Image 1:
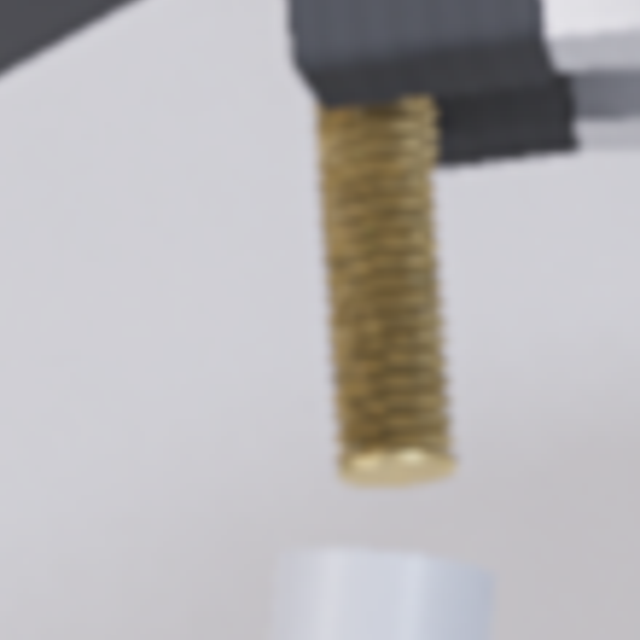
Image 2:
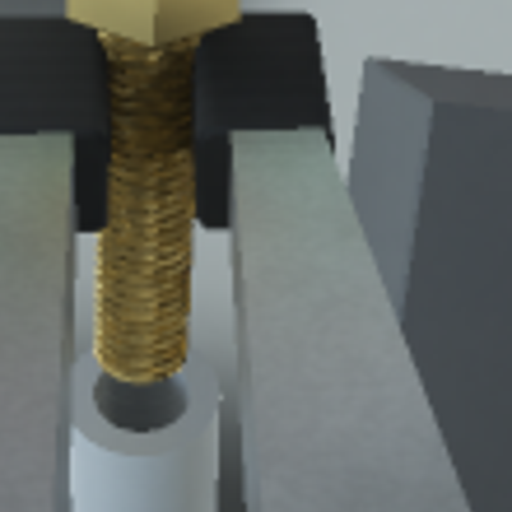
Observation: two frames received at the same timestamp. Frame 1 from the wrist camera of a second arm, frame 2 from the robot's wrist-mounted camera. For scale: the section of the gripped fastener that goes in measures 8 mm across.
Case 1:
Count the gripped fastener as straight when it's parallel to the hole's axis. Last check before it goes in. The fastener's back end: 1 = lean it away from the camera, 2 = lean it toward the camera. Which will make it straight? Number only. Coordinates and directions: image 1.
2
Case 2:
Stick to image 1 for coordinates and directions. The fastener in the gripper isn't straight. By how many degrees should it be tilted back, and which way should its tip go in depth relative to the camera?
4°, tip away from the camera
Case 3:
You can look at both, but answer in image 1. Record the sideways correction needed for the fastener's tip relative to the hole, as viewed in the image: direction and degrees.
Left, 9°
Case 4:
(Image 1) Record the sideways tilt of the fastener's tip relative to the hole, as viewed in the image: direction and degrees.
Right, 9°
